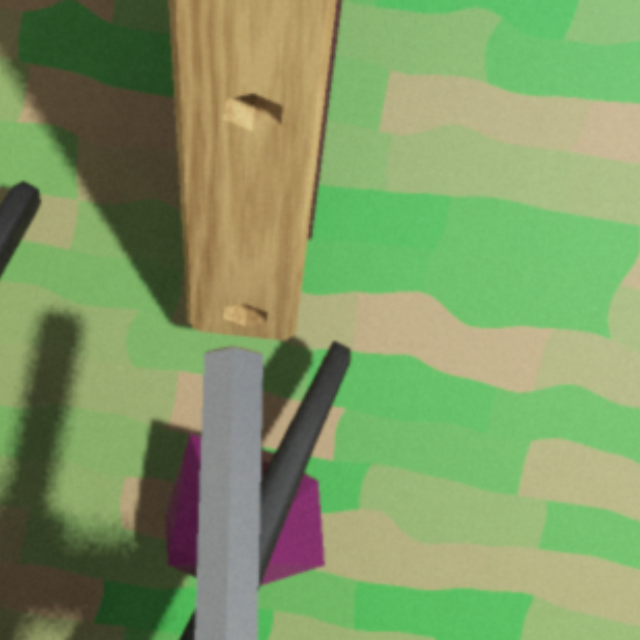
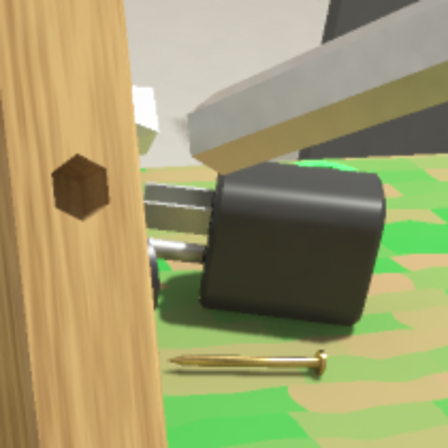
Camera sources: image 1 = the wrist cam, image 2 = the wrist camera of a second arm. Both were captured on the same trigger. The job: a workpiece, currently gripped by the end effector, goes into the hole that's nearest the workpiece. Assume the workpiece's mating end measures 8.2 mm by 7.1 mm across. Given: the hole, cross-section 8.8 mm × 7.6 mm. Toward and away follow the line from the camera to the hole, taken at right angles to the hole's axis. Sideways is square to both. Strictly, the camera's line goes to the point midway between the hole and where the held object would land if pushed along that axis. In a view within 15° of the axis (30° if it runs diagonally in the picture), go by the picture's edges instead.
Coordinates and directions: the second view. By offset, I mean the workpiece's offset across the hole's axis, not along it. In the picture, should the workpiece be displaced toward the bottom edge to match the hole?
No

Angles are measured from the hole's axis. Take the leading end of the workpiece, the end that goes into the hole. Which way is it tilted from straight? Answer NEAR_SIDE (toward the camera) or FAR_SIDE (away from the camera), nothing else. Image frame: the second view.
NEAR_SIDE

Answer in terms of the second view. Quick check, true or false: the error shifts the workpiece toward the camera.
False

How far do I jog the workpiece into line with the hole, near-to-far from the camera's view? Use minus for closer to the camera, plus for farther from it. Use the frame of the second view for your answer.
-1.4 mm
